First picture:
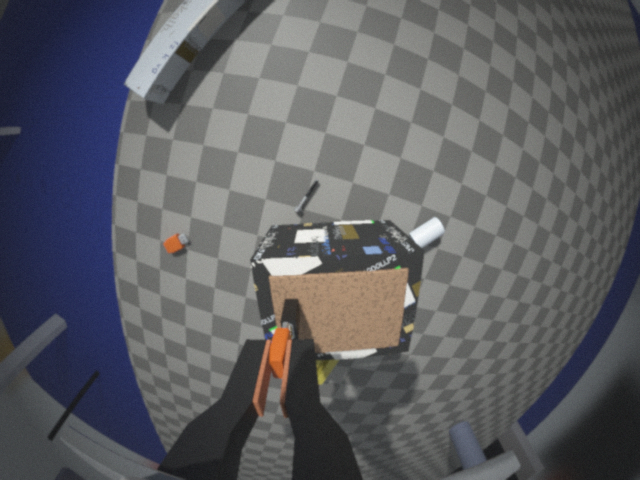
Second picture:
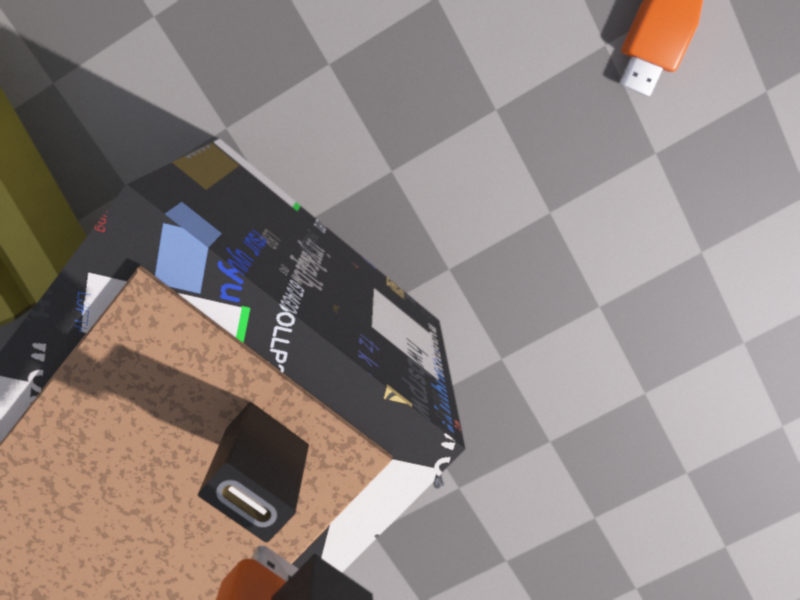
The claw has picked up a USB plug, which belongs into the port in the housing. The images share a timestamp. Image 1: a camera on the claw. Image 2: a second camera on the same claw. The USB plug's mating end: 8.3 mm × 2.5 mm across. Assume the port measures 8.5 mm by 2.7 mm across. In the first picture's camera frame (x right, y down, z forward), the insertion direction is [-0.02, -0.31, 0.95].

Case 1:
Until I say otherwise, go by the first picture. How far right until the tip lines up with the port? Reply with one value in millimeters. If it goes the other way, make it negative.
+1.3
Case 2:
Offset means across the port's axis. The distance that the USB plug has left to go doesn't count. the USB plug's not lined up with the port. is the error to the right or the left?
to the left
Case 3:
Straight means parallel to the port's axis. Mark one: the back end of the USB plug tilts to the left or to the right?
left
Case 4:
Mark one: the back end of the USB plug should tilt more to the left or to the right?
right
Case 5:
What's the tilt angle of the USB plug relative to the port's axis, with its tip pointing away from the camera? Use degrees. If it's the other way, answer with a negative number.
-2
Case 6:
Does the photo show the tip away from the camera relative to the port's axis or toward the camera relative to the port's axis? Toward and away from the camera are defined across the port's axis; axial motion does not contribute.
toward
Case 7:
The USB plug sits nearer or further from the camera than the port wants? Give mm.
Nearer, 7.4 mm.
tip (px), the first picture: (286, 328)
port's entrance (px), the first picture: (289, 331)
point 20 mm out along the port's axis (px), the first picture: (285, 361)
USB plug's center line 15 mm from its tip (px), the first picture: (281, 352)
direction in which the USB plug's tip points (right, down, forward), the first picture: [0.04, -0.34, 0.94]
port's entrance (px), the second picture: (246, 503)
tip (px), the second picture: (278, 563)
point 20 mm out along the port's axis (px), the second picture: (217, 598)
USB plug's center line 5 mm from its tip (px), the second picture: (274, 586)
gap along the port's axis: 7.1 mm
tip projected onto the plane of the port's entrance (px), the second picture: (285, 532)
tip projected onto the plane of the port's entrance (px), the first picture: (288, 319)
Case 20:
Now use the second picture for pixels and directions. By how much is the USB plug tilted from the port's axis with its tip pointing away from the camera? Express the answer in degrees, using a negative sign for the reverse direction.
+3
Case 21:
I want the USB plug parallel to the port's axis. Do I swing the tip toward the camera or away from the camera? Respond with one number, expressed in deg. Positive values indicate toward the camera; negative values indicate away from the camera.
+3
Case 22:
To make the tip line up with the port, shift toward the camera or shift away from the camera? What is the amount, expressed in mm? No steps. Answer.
3.5 mm toward
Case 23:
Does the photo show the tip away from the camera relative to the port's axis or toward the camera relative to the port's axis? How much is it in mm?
3.5 mm away
